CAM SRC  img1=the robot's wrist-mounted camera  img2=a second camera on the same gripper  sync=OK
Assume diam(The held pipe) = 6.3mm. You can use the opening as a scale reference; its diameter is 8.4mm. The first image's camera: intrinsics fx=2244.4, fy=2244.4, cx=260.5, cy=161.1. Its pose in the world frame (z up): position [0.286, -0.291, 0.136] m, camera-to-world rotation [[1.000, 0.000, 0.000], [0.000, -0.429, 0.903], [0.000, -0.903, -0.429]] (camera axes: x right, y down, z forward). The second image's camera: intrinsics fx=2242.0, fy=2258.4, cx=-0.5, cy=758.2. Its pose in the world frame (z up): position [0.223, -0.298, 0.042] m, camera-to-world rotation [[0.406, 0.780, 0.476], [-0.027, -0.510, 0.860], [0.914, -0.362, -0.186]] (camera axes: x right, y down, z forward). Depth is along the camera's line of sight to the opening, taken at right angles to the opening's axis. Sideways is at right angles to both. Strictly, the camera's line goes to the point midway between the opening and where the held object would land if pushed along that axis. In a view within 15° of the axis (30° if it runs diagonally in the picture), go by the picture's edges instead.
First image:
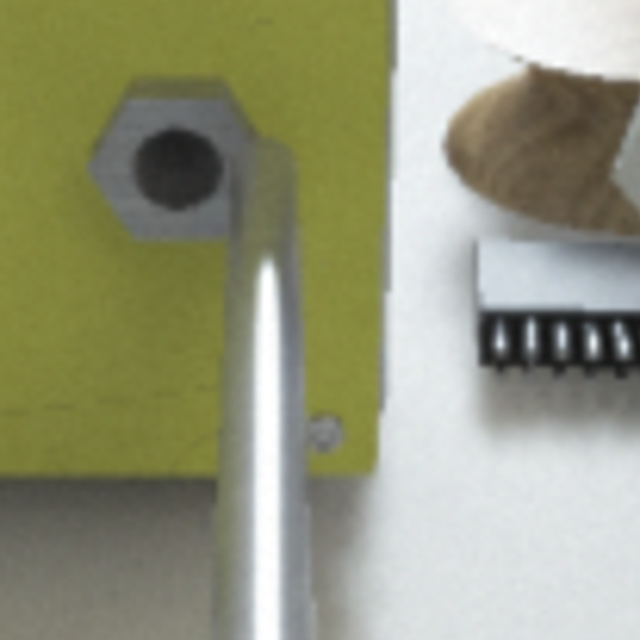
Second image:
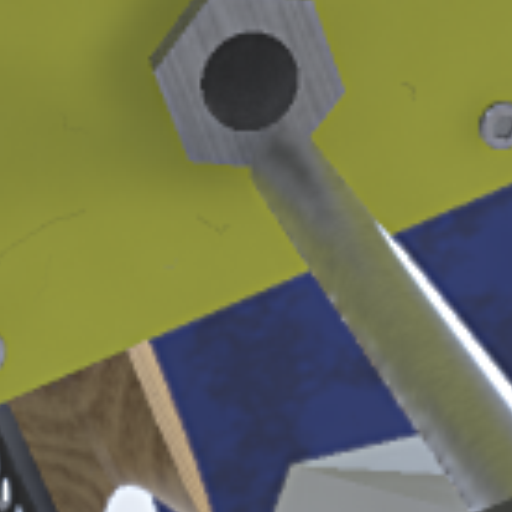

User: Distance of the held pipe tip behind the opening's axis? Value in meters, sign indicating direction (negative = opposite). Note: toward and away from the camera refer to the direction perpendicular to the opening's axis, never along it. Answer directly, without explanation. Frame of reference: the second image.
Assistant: 0.008

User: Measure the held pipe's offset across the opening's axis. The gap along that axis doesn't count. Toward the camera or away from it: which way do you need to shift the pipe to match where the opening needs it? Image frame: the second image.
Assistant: Toward

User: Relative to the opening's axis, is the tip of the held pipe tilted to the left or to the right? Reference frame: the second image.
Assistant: Left
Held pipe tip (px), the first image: (263, 168)
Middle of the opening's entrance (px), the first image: (177, 169)
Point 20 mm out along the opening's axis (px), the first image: (169, 272)
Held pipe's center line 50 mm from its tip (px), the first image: (262, 433)
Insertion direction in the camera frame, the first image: [0.00, -0.43, 0.90]
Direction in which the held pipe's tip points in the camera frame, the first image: [0.00, -0.38, 0.93]
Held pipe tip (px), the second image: (285, 166)
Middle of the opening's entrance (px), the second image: (249, 82)
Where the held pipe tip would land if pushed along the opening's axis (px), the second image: (285, 165)
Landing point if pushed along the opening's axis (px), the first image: (263, 167)
